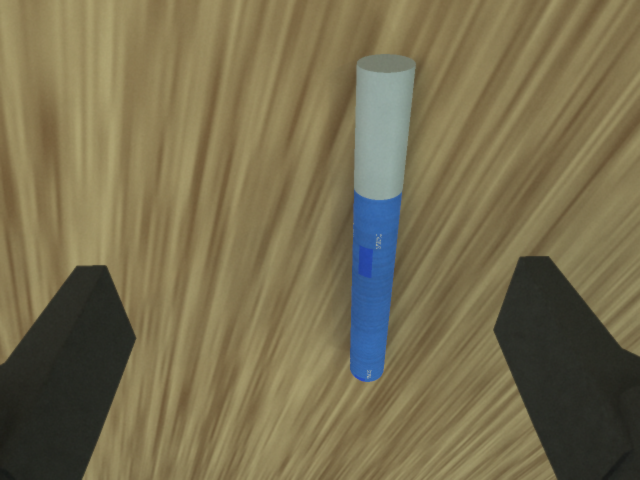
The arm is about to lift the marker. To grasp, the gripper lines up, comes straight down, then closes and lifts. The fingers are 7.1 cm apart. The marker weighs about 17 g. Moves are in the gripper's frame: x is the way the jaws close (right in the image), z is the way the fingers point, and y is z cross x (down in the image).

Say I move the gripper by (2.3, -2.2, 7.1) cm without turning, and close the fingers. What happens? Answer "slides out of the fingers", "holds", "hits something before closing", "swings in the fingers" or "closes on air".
holds

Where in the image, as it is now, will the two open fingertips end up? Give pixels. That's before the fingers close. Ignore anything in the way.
(264, 60) and (516, 57)

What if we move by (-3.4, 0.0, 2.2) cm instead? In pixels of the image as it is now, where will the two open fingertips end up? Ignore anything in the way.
(0, 233) and (318, 227)

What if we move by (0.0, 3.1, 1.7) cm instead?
(178, 339) and (452, 333)

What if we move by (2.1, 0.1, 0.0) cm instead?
(238, 305) and (615, 297)

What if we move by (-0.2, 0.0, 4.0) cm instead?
(166, 187) and (443, 182)
